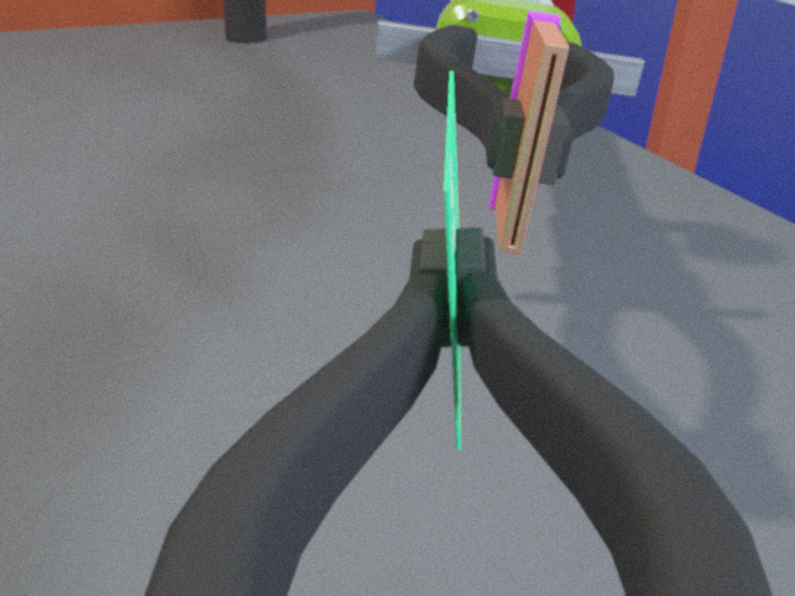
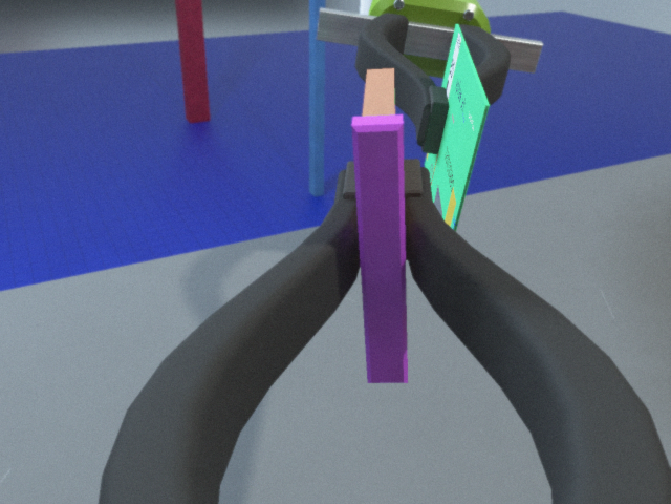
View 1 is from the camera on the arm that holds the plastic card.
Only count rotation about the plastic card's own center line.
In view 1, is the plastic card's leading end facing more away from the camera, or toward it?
Away
